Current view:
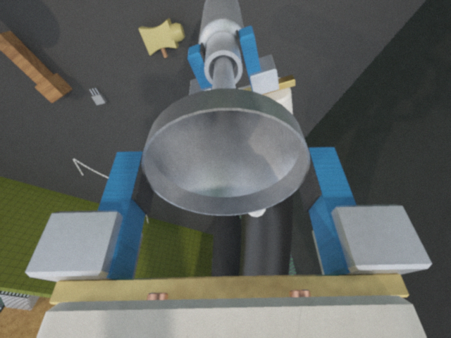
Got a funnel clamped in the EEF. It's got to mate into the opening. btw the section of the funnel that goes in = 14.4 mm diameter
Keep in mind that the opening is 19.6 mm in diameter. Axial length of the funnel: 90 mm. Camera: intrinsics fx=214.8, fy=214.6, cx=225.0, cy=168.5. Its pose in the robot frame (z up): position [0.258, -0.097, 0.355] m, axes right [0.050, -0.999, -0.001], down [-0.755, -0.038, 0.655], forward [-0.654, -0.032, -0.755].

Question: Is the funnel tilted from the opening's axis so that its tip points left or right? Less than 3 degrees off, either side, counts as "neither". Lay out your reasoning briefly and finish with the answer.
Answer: Tip at (223,66)
50 mm back along its center line: (224,113)
If it were straight, that would be at (224,113)
The difference has a component of 0.1 px left
At about 2.01 px/mm, that's 0.1 / 2.01 = 0.0 mm
Its back end leans asin(0.0 / 50) = 0° that way
So: neither
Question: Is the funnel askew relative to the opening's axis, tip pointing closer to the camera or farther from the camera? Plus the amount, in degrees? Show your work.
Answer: If it were straight, the funnel would be seen about 25° from end-on
It's seen about 25° from end-on
Its back end leans 25 - 25 = 0°
So: 0 degrees
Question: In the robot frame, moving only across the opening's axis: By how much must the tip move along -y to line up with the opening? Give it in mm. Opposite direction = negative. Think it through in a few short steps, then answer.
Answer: Move right ≈ 0.0 mm, along [0.07, -1.00, -0.02]
Move farther from the camera ≈ 2.6 mm, along [-0.98, -0.07, -0.16]
y: 0.0 × -1.0 + 2.6 × -0.07 = -0.2 mm
So: +0.2
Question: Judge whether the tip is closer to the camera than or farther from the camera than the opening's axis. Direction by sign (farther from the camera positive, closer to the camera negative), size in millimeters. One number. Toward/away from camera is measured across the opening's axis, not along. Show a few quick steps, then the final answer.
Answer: Tip at (223,66), opening at (223,70)
Gap along the axis ≈ 0.2 mm
Pushed straight in, it lands at (223,66)
Its miss has a component of 4.0 px closer to the camera
Scale that way ≈ 1.53 px/mm
Offset = 4.0 / 1.53 = 2.6 mm
So: -2.6
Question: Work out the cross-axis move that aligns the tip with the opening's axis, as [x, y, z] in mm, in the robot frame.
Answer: [-2.5, -0.2, -0.4]
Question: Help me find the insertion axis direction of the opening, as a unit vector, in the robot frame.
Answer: [0.16, 0.03, -0.99]
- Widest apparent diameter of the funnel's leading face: 18 px
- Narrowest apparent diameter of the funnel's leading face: 18 px
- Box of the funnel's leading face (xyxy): [214, 57, 232, 75]
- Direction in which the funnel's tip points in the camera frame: [-0.02, -0.77, 0.64]
